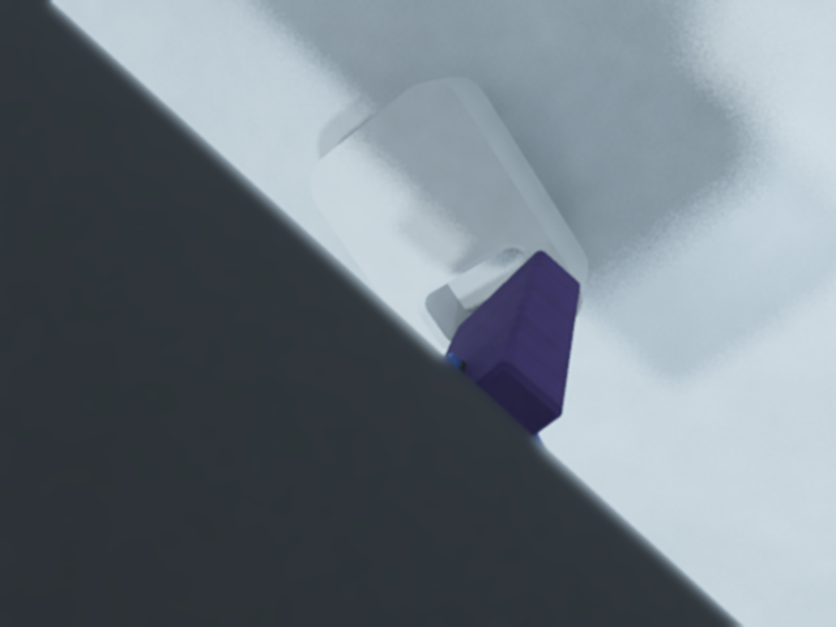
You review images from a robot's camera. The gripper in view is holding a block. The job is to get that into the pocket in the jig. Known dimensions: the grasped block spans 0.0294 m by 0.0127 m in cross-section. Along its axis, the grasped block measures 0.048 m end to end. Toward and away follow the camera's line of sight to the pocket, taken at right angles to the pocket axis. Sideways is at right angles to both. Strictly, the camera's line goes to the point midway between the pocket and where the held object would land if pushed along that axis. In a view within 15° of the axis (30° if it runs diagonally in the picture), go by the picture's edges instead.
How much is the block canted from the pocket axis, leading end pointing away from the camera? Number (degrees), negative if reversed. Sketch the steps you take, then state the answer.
Leading end at (516, 307)
30 mm back along its center line: (492, 379)
If it were straight, that would be at (490, 370)
The difference has a component of 6.6 px away from the camera
At about 4.6 px/mm, that's 6.6 / 4.6 = 1.4 mm
Its rear end leans asin(1.4 / 30) = 3° that way, so its leading end points towards the camera
So: -3
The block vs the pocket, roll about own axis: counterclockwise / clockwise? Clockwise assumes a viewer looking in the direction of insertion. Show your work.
Across its leading end, its midline runs from (498, 291) to (533, 322)
Matched to the pocket, that would run from (503, 288) to (529, 325)
So it's rolled about 15° counterclockwise
So: counterclockwise
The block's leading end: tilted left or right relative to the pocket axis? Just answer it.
left
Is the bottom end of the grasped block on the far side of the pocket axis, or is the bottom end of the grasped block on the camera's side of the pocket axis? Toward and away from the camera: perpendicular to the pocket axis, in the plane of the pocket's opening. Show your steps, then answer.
Leading end at (516, 307), pocket at (482, 300)
Gap along the axis ≈ 30.7 mm
Pushed straight in, it lands at (534, 263)
Its miss has a component of 56.5 px towards the camera
Scale that way ≈ 3.29 px/mm
Offset = 56.5 / 3.29 = 17.2 mm
So: camera's side
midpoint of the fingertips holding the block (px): (484, 398)
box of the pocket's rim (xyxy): [416, 244, 552, 351]
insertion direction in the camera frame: [0.31, -0.39, 0.87]
